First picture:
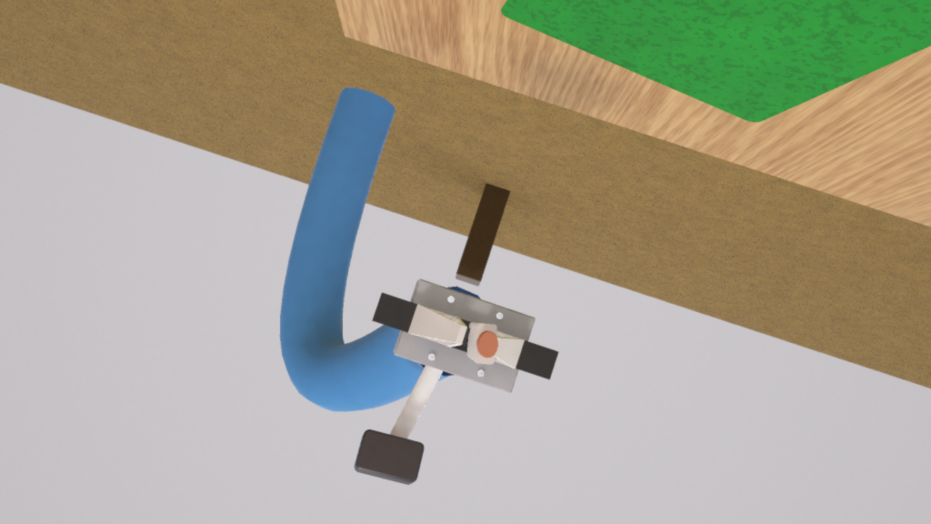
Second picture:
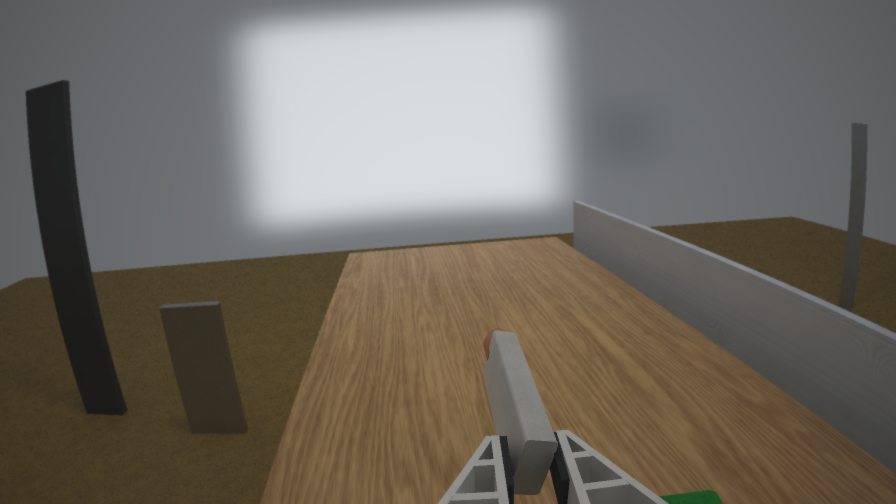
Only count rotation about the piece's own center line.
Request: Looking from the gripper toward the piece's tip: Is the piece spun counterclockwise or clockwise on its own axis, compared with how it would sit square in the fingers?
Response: clockwise
